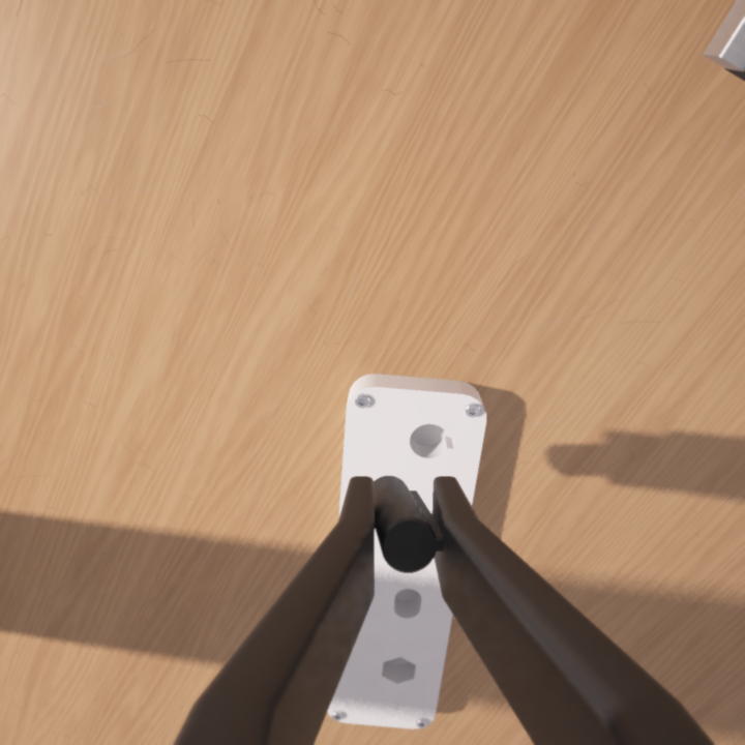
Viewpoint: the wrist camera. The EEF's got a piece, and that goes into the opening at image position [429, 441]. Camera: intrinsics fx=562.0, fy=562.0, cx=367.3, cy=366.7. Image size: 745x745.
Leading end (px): (388, 496)
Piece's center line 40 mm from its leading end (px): (407, 541)
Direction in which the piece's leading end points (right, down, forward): [-0.08, -0.04, 1.00]
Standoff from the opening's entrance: 3.45 cm
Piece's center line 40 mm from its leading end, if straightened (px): (387, 593)
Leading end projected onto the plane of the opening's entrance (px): (388, 440)
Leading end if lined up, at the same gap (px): (436, 497)
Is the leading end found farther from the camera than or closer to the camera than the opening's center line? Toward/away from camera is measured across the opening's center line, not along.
Closer
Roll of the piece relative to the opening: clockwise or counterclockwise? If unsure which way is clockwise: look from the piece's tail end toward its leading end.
Counterclockwise
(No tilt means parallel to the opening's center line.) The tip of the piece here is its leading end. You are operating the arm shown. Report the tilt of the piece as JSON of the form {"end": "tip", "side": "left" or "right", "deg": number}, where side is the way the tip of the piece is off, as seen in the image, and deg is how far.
{"end": "tip", "side": "left", "deg": 8}
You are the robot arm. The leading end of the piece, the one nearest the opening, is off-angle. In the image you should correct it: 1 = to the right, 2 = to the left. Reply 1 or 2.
1
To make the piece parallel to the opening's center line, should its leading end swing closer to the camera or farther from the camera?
Closer
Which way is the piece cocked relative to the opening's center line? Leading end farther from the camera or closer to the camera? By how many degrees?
Farther, 20°
